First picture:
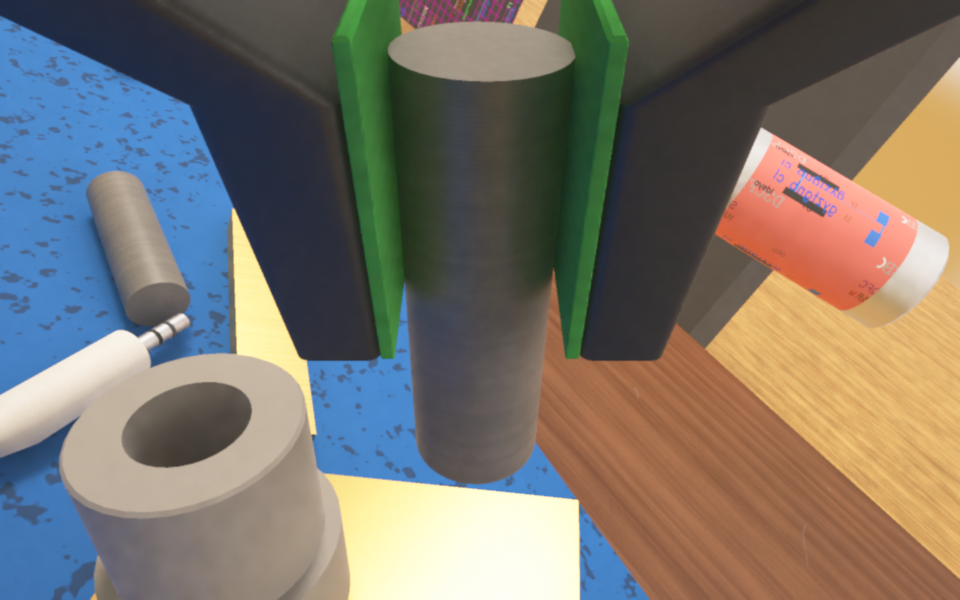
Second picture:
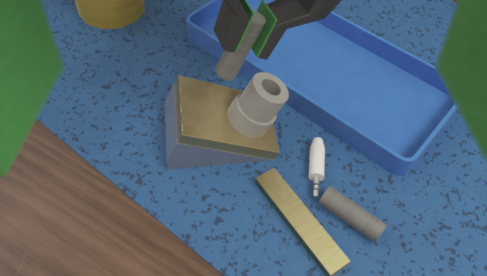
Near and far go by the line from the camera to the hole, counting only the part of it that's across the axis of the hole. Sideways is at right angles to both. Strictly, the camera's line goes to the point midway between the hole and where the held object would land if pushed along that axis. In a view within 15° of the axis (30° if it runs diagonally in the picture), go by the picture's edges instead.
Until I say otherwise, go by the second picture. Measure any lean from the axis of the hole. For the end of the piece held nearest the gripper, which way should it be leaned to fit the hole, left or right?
right
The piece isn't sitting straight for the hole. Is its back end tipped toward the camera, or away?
Away
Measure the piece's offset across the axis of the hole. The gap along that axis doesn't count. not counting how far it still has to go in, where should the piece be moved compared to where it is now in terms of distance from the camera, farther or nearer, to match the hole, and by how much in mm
farther, 16 mm
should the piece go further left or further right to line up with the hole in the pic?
further right
